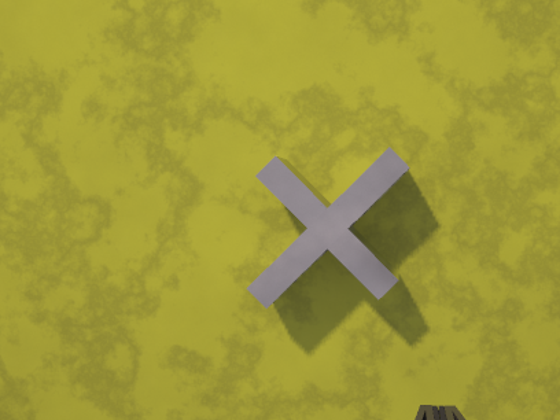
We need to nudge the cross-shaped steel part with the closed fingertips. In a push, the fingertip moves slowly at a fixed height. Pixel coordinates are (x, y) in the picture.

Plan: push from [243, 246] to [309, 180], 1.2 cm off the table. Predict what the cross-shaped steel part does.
It slides, and turns clockwise by about 25° (seen from above).
